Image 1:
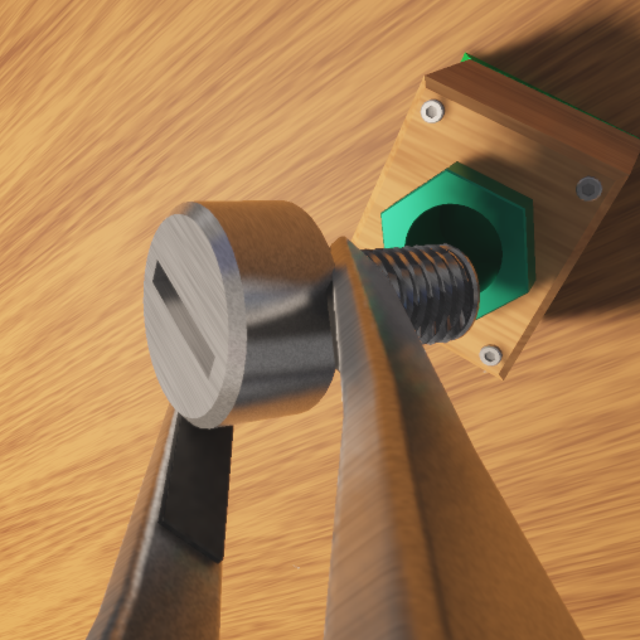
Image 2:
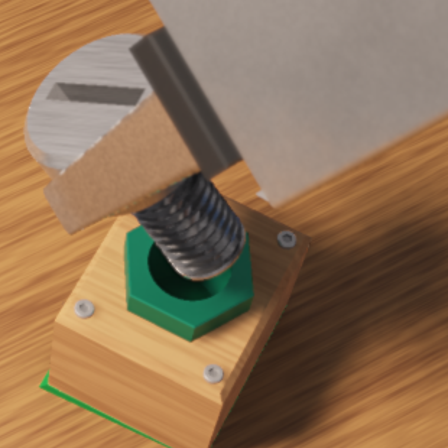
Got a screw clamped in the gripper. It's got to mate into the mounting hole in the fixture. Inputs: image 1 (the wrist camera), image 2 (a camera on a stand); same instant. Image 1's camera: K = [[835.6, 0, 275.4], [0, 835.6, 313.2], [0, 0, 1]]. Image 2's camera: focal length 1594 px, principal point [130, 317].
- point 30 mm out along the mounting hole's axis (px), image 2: [205, 202]
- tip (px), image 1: [447, 293]
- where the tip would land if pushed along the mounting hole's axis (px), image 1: [466, 270]
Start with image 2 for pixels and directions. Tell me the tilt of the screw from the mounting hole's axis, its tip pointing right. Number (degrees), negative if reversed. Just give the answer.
34
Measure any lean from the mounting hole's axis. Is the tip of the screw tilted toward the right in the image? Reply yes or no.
yes
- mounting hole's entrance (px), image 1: [452, 252]
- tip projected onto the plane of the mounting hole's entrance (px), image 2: [202, 277]
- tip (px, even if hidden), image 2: [210, 248]
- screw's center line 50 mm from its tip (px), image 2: [113, 118]
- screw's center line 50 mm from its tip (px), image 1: [226, 312]
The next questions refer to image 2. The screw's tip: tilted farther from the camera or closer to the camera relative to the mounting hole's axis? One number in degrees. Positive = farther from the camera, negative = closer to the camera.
-3
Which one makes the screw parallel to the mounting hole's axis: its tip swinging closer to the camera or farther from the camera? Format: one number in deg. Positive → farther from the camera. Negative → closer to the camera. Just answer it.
3
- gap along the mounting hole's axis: 15.3 mm
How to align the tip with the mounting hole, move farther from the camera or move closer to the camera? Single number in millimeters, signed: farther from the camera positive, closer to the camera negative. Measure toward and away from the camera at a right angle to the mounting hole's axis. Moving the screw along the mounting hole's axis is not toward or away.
3.1
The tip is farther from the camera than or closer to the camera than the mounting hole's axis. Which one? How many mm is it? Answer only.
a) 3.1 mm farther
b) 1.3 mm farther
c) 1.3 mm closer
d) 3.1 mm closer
d
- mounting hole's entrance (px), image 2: [189, 263]
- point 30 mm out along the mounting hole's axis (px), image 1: [409, 297]
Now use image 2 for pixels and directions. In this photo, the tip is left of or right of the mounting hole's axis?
right
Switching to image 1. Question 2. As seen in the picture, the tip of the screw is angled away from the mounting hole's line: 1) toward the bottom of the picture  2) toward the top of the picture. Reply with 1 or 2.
1
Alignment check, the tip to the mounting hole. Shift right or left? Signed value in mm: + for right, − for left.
-3.5
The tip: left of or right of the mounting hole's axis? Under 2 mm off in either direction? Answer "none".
right
